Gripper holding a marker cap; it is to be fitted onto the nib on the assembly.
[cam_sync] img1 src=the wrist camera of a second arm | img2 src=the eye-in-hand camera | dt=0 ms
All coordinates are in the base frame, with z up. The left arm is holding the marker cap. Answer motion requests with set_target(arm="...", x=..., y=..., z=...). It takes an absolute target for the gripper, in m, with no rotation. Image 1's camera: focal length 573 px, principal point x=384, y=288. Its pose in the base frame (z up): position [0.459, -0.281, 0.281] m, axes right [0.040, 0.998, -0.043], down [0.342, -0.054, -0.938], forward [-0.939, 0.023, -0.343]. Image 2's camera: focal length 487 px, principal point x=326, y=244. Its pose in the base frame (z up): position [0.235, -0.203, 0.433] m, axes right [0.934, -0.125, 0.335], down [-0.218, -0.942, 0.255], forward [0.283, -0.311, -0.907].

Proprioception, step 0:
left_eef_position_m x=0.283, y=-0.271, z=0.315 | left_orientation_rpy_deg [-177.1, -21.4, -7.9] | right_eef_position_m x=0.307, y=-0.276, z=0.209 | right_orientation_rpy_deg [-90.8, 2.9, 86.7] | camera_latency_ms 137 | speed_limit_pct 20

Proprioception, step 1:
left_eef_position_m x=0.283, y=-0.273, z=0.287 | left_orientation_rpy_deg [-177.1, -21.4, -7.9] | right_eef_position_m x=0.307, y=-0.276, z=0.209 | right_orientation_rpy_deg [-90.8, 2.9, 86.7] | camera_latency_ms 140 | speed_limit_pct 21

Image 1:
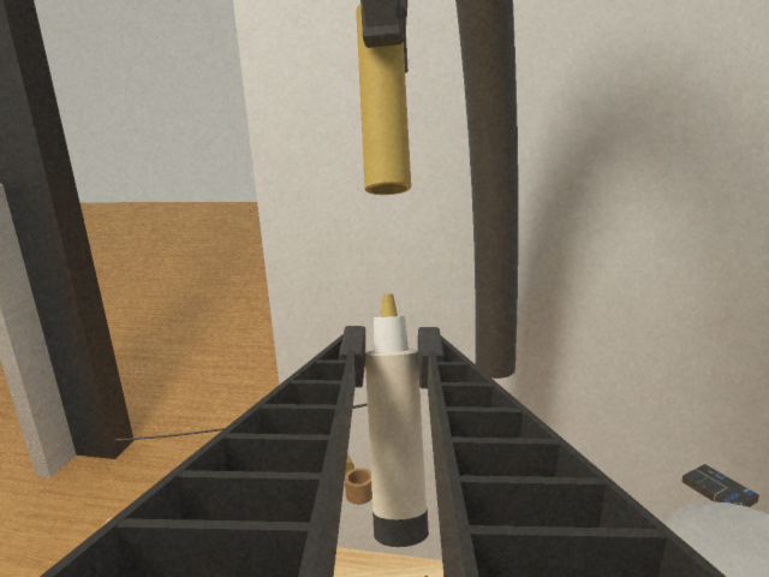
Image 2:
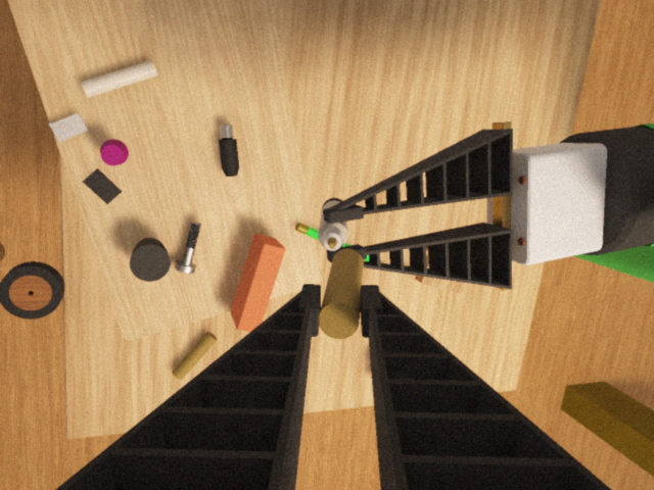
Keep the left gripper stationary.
set_target(arm="left", x=0.283, y=-0.273, z=0.287)
